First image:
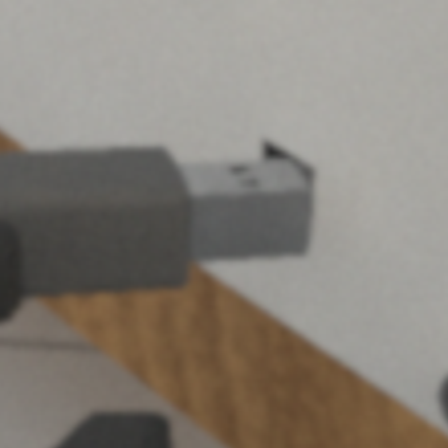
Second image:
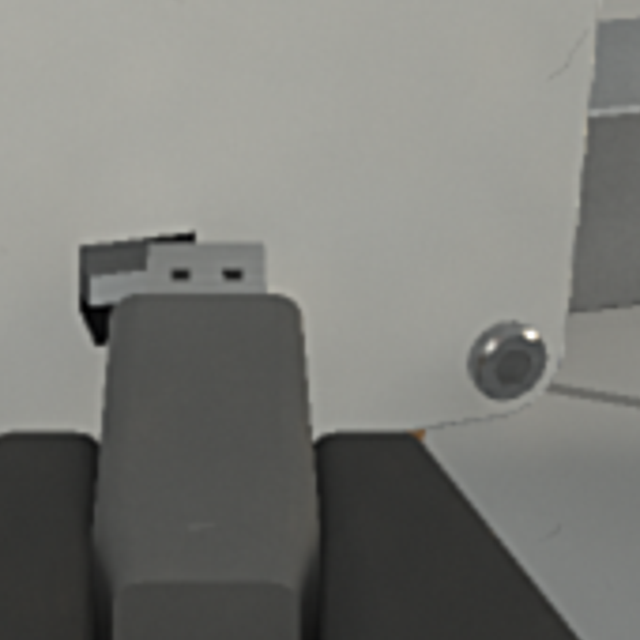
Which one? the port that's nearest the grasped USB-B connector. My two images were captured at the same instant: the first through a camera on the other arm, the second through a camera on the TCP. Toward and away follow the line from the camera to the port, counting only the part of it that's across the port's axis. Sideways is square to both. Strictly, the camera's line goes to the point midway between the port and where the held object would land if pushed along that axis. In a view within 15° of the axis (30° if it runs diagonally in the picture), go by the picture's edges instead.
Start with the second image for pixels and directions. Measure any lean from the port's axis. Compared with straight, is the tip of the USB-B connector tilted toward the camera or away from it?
The tip is tilted 14° away from the camera.
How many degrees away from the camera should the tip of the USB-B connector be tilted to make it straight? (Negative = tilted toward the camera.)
-14°
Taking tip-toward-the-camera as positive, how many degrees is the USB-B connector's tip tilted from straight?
-14 degrees
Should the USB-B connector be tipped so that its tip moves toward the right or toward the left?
Its tip should move toward the left.
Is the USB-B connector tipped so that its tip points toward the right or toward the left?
Its tip points toward the right.
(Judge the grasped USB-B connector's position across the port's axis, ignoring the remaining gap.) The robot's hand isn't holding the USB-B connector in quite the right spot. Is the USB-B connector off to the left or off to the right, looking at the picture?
It's off to the right.
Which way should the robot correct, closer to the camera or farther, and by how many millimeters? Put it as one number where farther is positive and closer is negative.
-2.7 mm
